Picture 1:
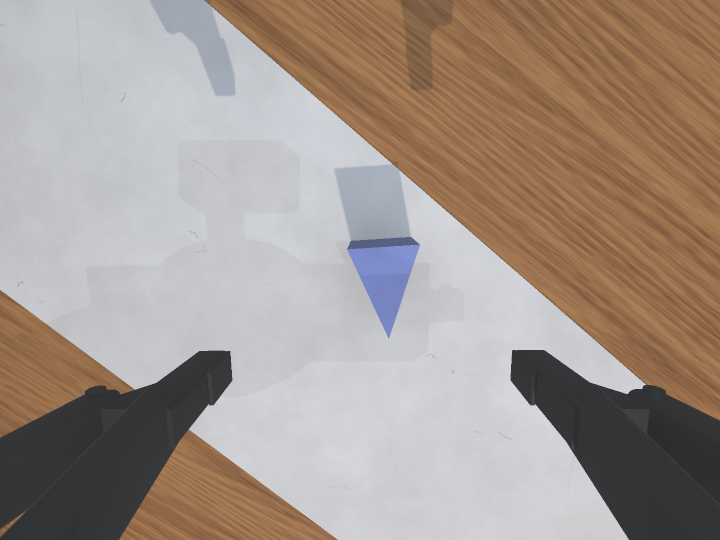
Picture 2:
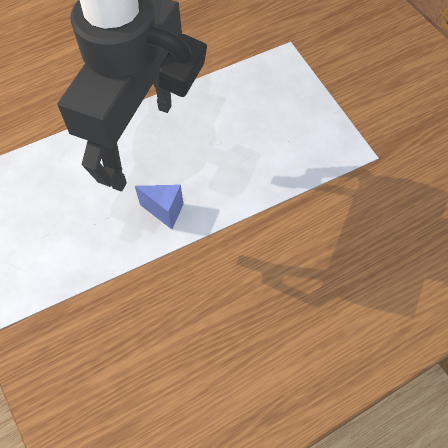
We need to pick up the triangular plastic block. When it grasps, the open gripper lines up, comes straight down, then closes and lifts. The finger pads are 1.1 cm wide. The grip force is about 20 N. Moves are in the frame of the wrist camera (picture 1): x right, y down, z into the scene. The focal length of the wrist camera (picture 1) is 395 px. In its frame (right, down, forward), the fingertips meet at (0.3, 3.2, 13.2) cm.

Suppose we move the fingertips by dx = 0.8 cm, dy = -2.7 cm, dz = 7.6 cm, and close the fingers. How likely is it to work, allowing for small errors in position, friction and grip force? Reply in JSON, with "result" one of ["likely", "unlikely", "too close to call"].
{"result": "likely"}

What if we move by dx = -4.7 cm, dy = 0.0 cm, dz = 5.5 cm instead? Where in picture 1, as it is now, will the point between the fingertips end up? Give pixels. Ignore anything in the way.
(267, 337)

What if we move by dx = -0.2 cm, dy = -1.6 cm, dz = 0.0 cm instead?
(363, 318)

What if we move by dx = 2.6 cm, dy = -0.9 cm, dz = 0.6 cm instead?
(443, 335)

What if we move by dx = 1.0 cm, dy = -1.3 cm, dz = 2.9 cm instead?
(392, 316)

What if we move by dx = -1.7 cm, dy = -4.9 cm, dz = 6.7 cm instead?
(332, 235)

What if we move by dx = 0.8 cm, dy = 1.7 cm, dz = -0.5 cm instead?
(396, 422)

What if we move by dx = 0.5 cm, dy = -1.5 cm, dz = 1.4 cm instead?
(383, 315)

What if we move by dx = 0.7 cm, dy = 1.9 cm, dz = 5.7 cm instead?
(382, 376)
